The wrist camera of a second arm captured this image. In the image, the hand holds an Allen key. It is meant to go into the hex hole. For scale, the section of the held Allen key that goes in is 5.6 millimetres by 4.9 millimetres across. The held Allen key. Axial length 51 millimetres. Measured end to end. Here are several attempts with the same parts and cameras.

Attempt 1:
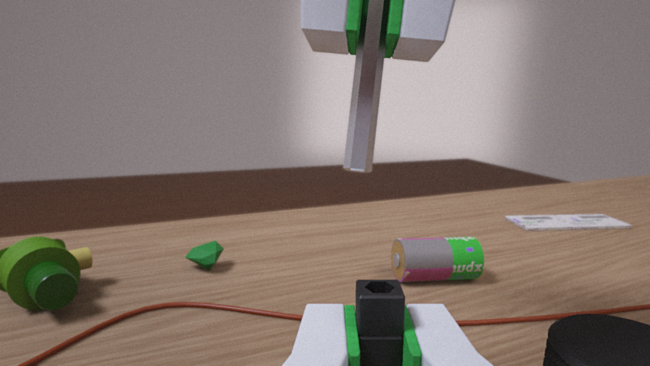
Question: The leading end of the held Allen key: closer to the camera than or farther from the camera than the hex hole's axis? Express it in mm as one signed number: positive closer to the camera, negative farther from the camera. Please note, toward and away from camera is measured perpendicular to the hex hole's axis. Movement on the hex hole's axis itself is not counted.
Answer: -5.5
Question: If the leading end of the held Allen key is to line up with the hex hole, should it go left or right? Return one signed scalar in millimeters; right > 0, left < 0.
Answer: 4.8
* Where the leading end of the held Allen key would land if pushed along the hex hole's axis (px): [355, 274]
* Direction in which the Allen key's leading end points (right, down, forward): [-0.11, 0.99, -0.02]

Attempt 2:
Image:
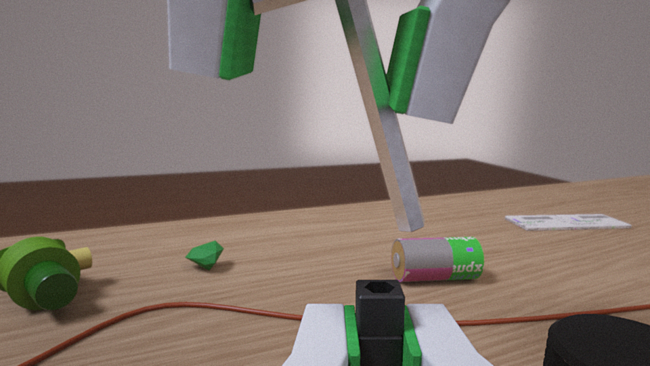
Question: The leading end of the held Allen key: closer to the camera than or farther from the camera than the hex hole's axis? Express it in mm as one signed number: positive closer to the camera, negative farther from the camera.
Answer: -4.4
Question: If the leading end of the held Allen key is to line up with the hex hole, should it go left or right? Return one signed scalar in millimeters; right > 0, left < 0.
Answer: -5.9
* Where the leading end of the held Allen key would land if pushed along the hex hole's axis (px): [410, 280]
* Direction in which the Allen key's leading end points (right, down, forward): [0.29, 0.93, 0.23]

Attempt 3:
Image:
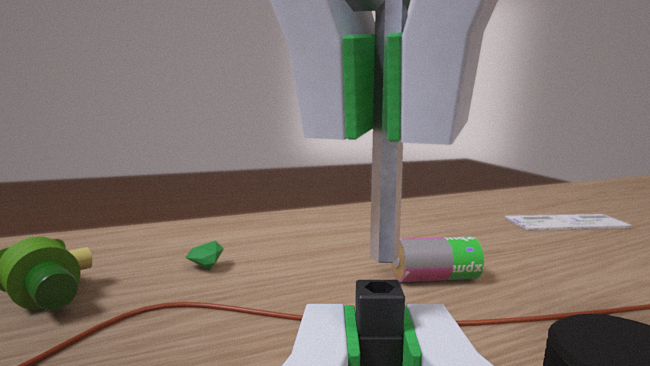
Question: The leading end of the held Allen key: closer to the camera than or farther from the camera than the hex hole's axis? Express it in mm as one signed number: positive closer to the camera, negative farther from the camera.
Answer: -1.3
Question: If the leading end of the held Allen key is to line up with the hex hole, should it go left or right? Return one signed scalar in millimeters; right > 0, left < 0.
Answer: -0.8
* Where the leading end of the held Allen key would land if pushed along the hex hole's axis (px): [383, 284]
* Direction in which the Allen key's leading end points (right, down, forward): [0.00, 0.98, 0.21]

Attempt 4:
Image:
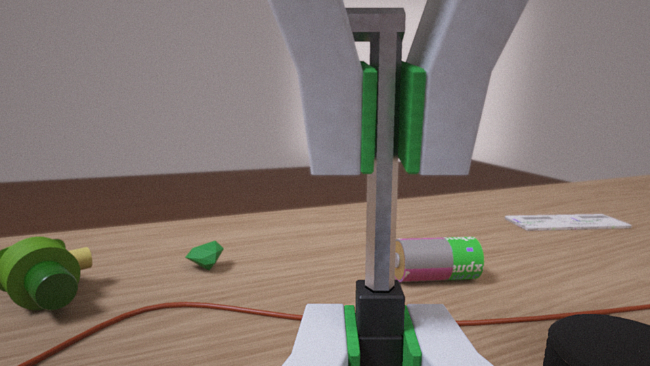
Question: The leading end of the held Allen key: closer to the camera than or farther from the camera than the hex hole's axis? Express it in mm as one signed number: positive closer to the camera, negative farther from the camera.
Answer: 0.0
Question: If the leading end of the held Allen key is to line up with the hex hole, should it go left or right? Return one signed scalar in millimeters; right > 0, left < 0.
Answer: 0.0
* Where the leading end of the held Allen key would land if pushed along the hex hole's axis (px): [379, 287]
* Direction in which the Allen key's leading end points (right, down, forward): [0.00, 0.98, 0.21]

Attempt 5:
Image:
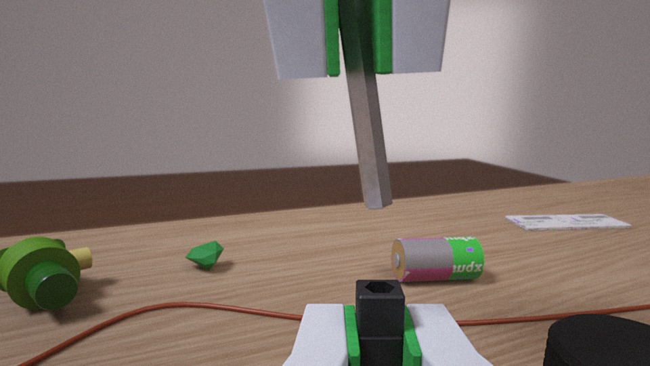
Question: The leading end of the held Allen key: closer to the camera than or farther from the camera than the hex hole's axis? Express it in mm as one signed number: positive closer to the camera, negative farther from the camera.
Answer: -3.0
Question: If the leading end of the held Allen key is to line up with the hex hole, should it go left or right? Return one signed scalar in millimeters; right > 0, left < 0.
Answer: 0.6
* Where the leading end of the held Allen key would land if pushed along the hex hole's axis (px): [376, 280]
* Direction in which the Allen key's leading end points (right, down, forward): [0.16, 0.97, 0.20]

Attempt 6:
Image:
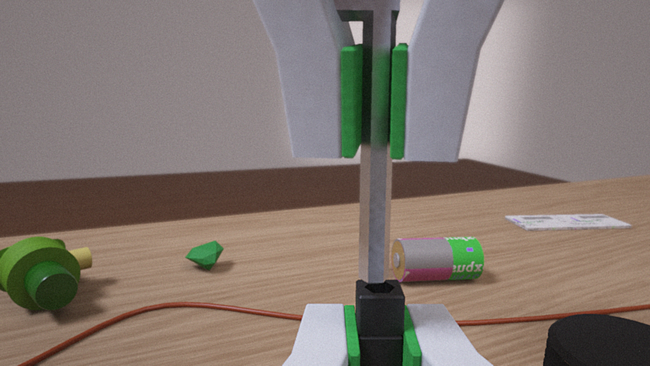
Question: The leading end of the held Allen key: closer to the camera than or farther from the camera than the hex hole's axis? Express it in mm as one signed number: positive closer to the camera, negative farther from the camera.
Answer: 3.2
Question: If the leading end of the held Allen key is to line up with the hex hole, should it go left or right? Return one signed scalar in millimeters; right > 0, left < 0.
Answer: 1.2
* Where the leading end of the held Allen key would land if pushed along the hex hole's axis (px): [373, 294]
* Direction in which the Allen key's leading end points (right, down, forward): [0.00, 0.98, 0.21]

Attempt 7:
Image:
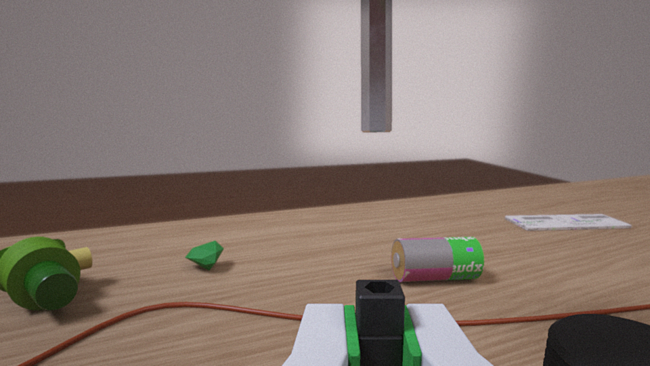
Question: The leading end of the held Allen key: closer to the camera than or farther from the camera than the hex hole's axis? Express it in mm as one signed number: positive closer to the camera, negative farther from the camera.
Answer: -1.0
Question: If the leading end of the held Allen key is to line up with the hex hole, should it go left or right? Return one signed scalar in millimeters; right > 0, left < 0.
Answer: 1.3
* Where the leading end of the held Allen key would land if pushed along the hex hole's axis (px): [372, 284]
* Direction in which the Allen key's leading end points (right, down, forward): [0.01, 1.00, 0.09]

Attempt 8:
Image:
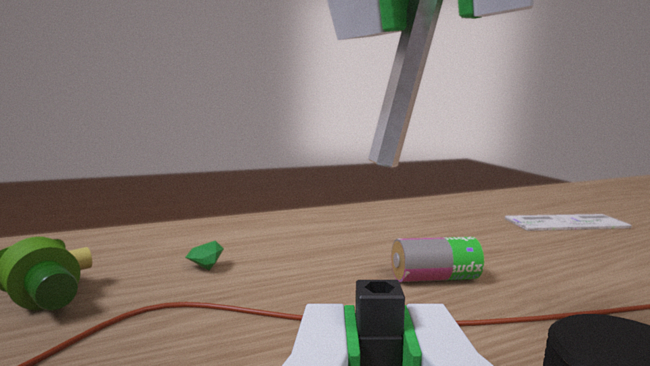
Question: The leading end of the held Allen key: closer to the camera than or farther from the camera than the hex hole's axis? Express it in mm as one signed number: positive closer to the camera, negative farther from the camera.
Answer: -1.1
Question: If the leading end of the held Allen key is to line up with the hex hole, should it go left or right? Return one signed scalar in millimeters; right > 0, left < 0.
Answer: 0.1
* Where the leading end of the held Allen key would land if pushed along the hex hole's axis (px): [379, 284]
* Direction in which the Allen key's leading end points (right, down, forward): [-0.23, 0.95, 0.20]
